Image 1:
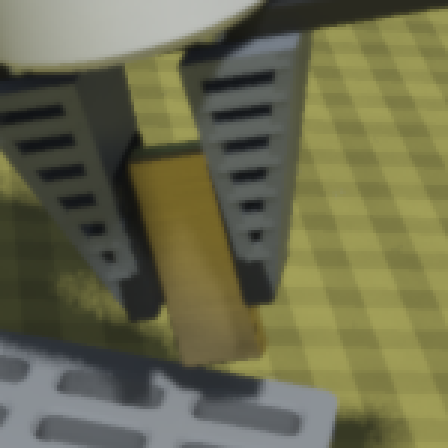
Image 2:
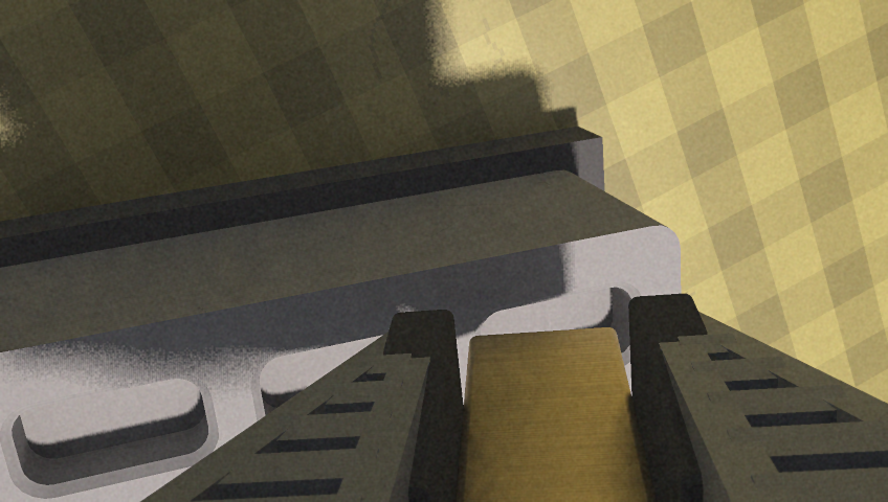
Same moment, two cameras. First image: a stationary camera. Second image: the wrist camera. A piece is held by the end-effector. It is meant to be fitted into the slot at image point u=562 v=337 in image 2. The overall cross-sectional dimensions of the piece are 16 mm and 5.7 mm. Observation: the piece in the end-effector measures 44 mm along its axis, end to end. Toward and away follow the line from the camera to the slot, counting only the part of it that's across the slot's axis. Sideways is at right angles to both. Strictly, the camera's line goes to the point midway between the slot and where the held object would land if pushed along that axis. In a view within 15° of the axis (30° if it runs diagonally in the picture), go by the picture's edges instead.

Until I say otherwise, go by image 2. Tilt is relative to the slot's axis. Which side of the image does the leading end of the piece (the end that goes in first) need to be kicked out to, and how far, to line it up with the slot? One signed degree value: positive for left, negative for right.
16.3°
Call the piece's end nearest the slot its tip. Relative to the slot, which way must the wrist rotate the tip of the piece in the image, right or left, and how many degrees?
Left, 16.3 degrees
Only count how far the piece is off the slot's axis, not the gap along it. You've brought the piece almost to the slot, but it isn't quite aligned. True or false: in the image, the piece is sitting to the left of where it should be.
True
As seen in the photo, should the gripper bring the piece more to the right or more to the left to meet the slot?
It should bring it more to the right.
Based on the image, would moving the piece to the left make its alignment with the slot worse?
Yes
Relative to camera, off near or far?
Near
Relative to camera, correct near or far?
Far
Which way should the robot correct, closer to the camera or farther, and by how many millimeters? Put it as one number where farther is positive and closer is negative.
+5.9 mm
